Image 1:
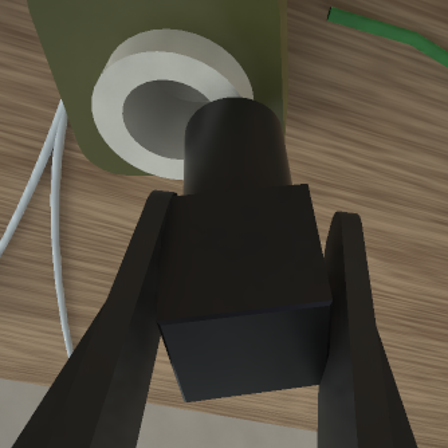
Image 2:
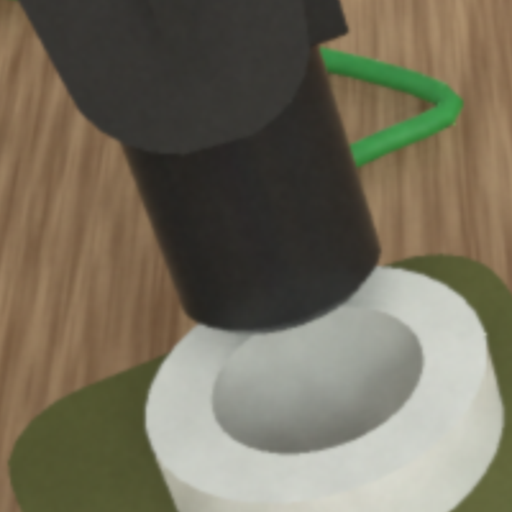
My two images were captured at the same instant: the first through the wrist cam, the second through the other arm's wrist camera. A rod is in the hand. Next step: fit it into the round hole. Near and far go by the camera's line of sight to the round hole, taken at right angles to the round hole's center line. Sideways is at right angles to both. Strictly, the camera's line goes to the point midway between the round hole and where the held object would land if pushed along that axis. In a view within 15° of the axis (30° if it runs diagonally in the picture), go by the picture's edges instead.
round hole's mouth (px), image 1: (172,122)
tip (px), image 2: (286,286)
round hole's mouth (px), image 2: (318,377)
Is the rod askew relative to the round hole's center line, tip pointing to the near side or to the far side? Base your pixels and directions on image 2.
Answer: near side
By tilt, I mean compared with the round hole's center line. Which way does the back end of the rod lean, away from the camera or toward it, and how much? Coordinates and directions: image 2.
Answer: Away from the camera, 9 degrees.
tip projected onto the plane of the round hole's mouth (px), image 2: (289,297)
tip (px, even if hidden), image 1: (234,132)
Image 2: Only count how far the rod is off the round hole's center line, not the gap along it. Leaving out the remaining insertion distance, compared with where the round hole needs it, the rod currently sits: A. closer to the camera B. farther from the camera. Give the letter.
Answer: B
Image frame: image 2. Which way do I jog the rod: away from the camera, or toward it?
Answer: toward
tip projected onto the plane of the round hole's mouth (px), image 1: (234,128)
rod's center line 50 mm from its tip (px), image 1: (248,314)
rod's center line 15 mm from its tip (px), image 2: (247,173)
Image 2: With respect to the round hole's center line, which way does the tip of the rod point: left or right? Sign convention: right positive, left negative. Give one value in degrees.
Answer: 1
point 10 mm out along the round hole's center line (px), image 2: (296,310)
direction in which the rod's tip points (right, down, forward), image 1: [-0.14, -0.70, 0.70]
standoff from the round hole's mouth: 2 mm
